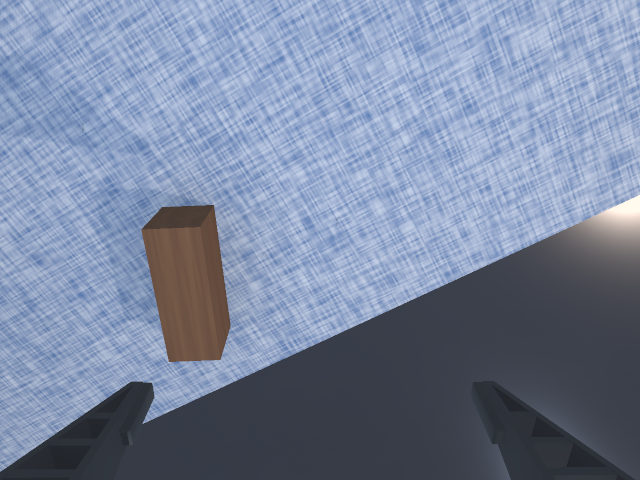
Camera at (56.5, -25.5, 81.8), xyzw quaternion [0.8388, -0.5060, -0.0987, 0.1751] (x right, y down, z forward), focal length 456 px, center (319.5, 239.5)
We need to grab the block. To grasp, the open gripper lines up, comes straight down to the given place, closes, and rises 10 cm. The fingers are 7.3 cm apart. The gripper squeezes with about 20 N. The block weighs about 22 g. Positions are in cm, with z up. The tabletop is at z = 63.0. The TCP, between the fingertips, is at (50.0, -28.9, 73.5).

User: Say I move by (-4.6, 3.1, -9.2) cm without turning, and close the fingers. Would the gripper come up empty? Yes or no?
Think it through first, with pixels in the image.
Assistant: Open fingertips: (117, 290) and (285, 290)
Their height above the table: 1.3 cm
Way in: clear.
The fingers overlap it by 1.3 cm from their tips.
Width at the pads: 2.2 cm
Once gripped, the pads press on it head-on.
Weight: about 22 g
Center of mass: (191, 283), 0.3 cm horizontally from the middle of where it's gripped
The pads can hold that.
Answer: No
